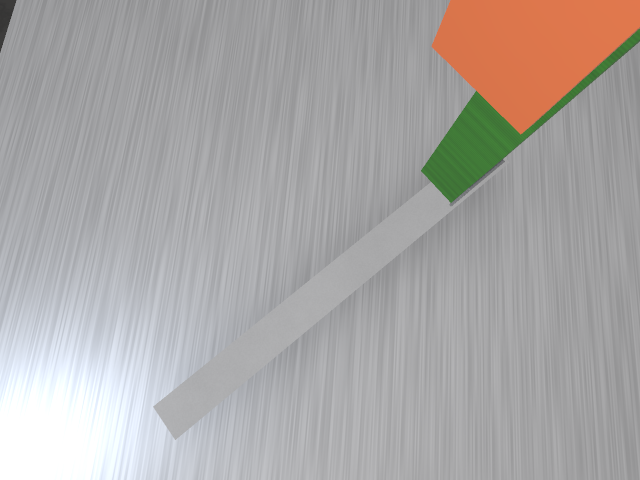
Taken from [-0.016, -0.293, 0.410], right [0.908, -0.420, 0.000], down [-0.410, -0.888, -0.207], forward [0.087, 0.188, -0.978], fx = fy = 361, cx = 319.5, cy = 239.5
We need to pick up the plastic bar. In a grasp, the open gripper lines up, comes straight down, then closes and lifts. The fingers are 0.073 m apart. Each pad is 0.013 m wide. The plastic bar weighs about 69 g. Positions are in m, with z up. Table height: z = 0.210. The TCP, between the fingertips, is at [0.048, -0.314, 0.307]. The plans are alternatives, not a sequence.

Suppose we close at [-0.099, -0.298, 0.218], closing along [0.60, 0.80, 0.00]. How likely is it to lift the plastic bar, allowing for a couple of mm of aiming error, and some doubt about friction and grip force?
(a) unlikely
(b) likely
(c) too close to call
a

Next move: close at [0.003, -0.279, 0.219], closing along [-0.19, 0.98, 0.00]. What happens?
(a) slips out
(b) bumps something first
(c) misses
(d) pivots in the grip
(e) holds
e

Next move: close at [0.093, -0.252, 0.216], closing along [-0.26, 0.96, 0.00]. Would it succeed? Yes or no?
Yes

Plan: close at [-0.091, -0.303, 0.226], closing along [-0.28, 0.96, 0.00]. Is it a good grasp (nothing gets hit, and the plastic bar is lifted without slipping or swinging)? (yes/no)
yes

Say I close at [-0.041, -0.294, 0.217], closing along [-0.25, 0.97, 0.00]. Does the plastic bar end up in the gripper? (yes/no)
yes

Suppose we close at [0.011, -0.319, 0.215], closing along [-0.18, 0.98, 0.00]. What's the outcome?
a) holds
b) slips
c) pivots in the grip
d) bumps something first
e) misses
d

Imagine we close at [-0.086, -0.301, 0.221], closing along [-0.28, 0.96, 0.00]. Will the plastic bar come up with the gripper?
Yes.

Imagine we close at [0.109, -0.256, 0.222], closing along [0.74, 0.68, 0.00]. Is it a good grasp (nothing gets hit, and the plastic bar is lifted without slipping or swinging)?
No

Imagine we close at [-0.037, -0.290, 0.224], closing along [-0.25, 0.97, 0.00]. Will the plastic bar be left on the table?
No
